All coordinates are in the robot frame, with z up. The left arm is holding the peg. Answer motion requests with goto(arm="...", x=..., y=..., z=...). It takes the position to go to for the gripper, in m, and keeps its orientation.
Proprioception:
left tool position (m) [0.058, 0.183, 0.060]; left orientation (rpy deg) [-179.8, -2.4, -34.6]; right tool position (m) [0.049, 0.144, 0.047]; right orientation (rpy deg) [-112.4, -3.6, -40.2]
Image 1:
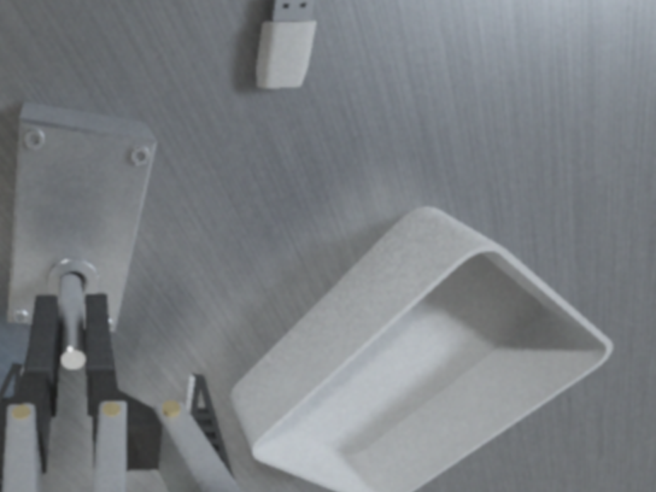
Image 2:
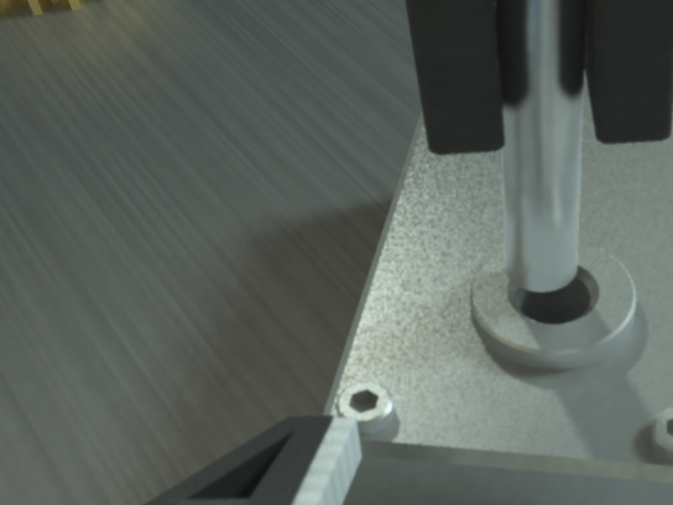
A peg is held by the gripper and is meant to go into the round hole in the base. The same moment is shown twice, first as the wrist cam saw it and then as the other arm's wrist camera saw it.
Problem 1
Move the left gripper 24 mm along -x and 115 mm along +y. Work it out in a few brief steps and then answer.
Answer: Now at [0.058, 0.183, 0.060]
Move by [-0.024, 0.115, 0.000]
x: 0.058 - 0.024 = 0.034
y: 0.183 + 0.115 = 0.298
z: 0.060 + 0.000 = 0.060
Answer: goto(arm="left", x=0.034, y=0.298, z=0.060)
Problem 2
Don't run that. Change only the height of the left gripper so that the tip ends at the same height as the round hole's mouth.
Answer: goto(arm="left", x=0.058, y=0.183, z=0.058)
